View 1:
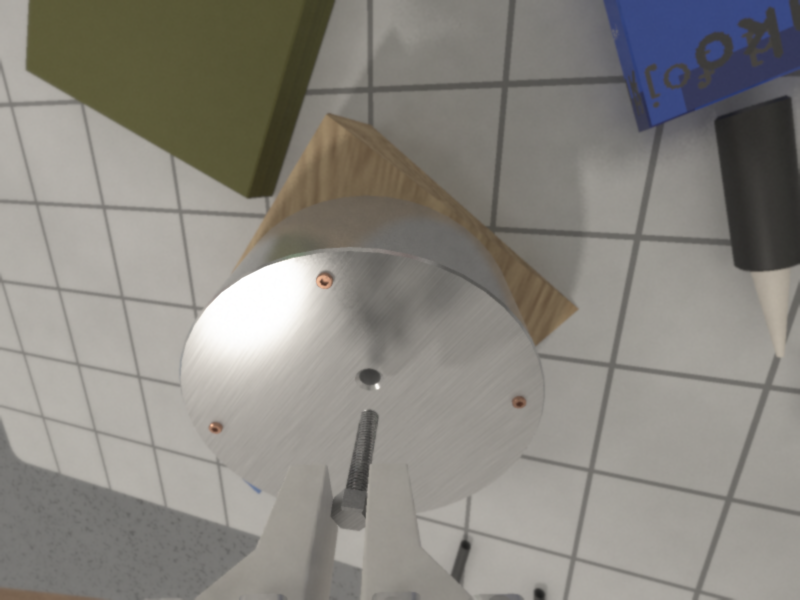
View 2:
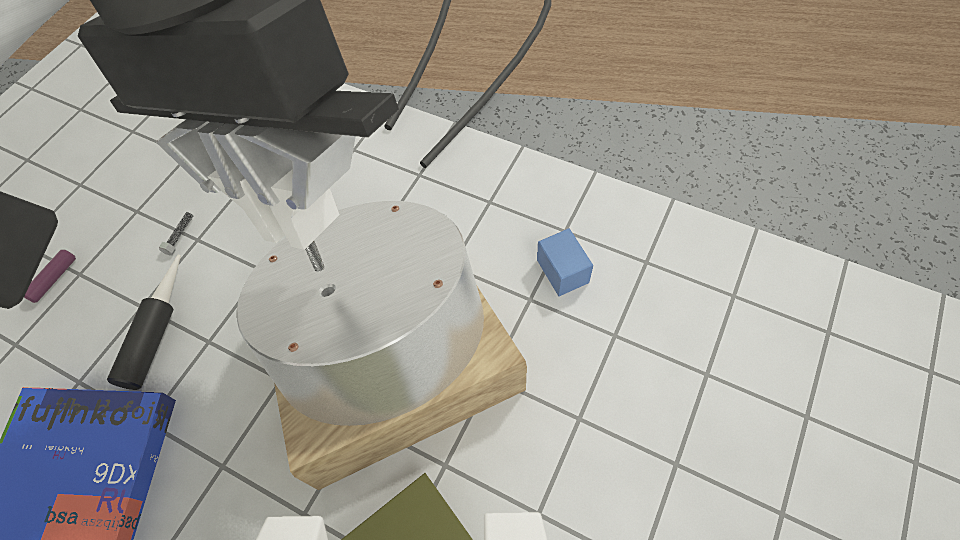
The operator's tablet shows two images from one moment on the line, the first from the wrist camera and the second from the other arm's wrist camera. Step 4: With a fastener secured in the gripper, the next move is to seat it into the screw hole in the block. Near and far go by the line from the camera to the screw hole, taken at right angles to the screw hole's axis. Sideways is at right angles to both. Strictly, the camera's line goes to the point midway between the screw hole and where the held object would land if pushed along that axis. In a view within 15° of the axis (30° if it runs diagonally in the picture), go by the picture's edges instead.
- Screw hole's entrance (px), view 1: (369, 379)
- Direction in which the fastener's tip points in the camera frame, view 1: [0.08, -0.53, 0.84]
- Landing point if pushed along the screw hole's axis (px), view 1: (373, 385)
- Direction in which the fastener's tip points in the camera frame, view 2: [0.13, 0.73, 0.67]
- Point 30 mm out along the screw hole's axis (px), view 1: (358, 472)
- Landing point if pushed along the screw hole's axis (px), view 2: (329, 286)

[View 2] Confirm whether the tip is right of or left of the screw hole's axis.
Right
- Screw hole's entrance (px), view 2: (326, 290)
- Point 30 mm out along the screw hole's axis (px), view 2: (300, 239)
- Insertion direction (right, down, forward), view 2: [0.20, 0.73, 0.66]
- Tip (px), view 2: (319, 268)

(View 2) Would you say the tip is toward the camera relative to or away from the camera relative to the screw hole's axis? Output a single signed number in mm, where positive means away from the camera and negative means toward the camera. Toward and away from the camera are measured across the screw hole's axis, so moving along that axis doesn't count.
+2

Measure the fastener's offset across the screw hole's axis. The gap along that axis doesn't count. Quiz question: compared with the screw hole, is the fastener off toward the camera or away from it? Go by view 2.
Away from it

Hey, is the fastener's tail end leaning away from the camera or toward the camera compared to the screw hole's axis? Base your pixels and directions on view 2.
Toward

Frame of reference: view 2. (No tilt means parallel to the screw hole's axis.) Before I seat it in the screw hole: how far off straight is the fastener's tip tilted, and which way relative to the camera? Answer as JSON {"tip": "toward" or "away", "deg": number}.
{"tip": "away", "deg": 2}
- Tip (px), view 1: (369, 415)
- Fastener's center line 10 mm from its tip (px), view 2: (312, 251)
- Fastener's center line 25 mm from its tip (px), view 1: (353, 506)
